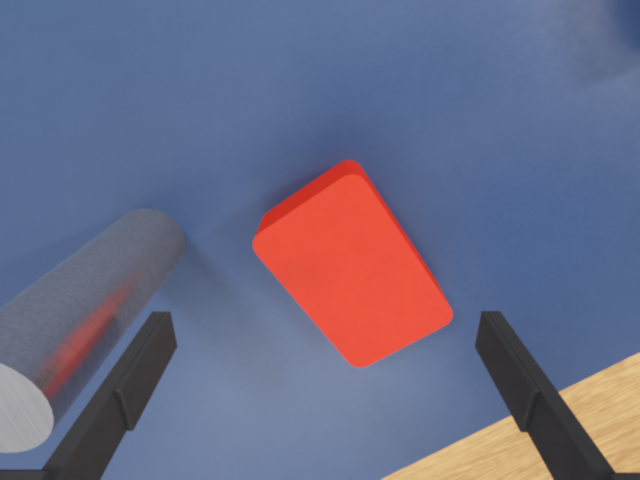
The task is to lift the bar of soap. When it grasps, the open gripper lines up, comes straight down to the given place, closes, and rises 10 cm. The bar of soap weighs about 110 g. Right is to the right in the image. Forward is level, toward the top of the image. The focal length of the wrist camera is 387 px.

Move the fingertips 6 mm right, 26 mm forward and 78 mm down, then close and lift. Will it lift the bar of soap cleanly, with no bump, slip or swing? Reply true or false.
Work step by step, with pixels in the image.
Open fingertips: (236, 181) and (439, 180)
Their height above the table: 6 mm
Way in: clear.
The fingers overlap it by 21 mm from their tips.
They only catch its edge, so the first finger pushes it aside.
Answer: false

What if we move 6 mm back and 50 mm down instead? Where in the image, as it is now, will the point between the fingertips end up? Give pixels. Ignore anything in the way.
(324, 270)

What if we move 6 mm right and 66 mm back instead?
(339, 468)

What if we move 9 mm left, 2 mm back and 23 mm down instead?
(300, 294)

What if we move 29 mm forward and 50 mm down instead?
(325, 192)

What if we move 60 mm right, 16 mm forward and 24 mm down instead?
(493, 251)

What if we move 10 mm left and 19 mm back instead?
(295, 374)

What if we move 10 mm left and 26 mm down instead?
(297, 285)

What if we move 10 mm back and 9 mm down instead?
(325, 335)
